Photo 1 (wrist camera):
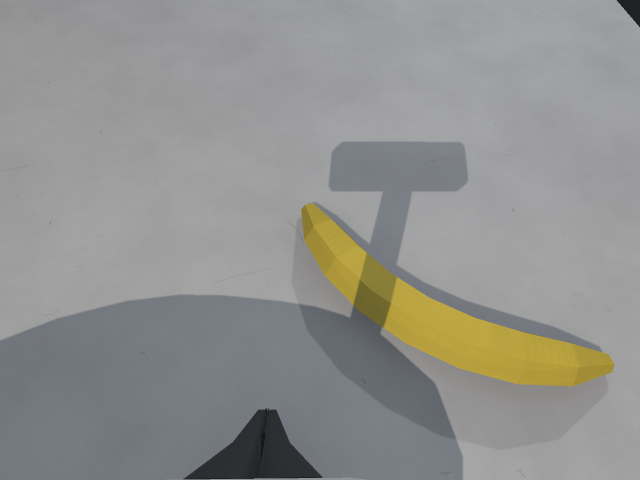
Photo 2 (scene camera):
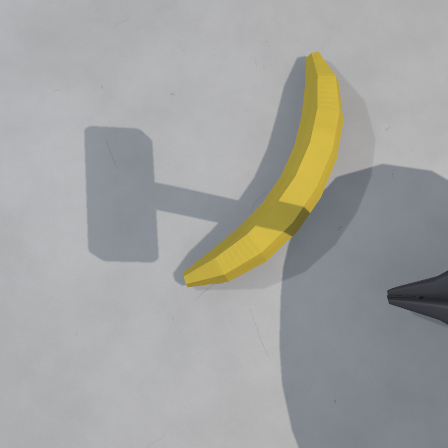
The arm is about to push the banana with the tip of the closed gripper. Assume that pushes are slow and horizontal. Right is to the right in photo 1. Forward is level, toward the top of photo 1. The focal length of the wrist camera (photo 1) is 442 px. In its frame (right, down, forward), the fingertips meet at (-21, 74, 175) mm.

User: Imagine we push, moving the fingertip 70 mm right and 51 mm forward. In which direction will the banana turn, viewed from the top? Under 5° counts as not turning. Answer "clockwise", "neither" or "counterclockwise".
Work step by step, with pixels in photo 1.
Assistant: The push goes from (267, 426) to (425, 311).
In photo 1, it goes mostly right.
The center of mass is at (424, 308).
The push's line passes through the center of mass.
Pushing right, through the center of mass, slides it with almost no turn.
Answer: neither

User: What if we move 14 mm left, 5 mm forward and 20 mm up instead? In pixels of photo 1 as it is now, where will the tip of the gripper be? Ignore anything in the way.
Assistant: (226, 398)
